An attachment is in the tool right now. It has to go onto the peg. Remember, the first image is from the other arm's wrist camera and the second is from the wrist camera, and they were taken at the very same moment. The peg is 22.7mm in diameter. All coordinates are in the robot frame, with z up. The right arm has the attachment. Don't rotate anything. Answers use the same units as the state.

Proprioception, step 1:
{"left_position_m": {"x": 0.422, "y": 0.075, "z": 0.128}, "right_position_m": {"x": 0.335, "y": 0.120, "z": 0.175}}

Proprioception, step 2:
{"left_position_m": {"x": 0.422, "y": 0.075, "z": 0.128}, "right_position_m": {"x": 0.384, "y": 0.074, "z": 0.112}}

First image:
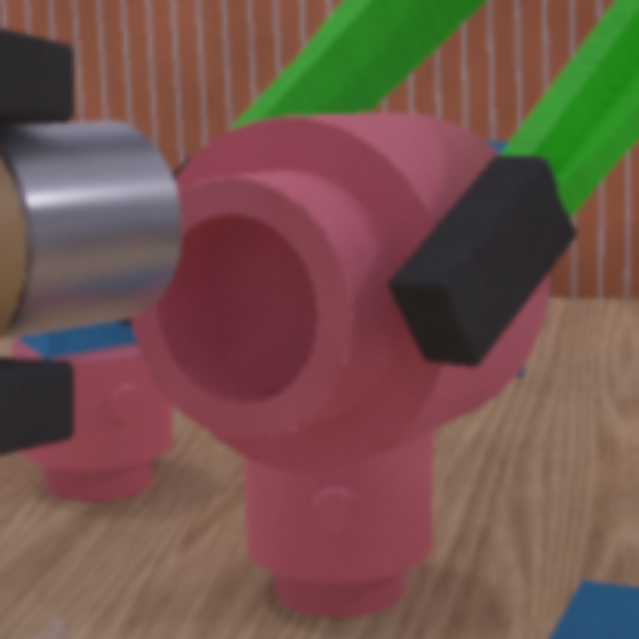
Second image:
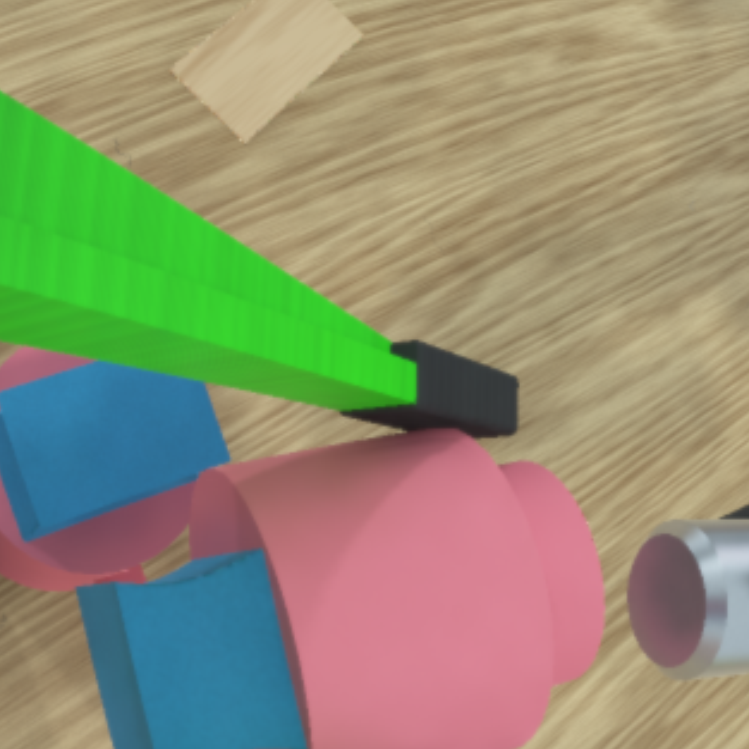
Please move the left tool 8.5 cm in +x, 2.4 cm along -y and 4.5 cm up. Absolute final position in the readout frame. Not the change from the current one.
{"x": 0.507, "y": 0.051, "z": 0.173}
